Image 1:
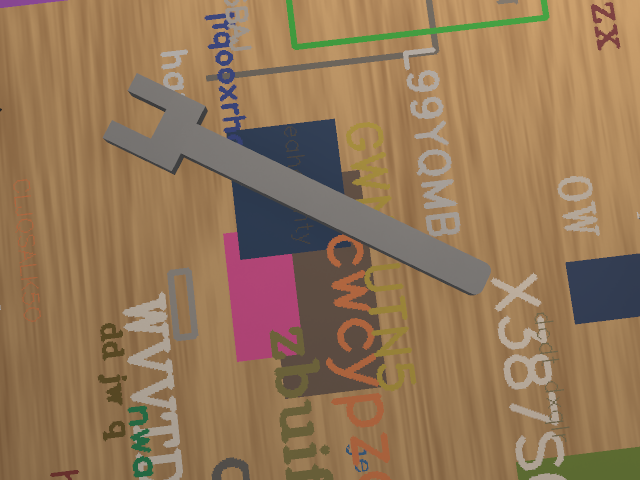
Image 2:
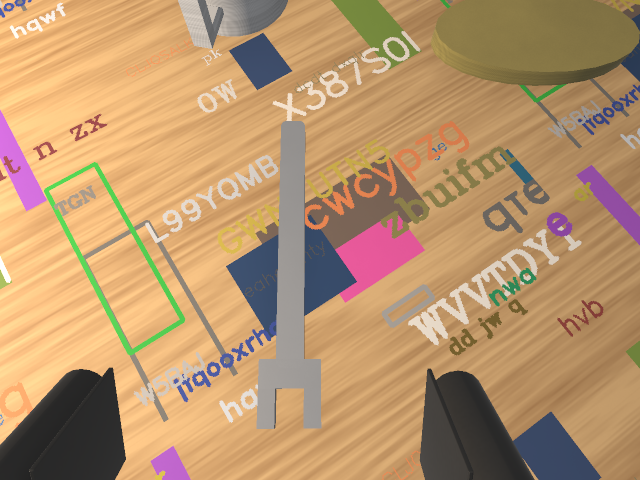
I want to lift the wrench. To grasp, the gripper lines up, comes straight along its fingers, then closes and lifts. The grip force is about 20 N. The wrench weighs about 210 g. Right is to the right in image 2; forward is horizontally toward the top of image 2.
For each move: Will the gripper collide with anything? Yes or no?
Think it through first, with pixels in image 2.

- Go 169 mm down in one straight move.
Path of the gripper's tip: (271, 415) to (300, 399)
Height above the table: 154 mm to -15 mm
After 148 mm, a finger hits the table at (362, 419).
Answer: Yes
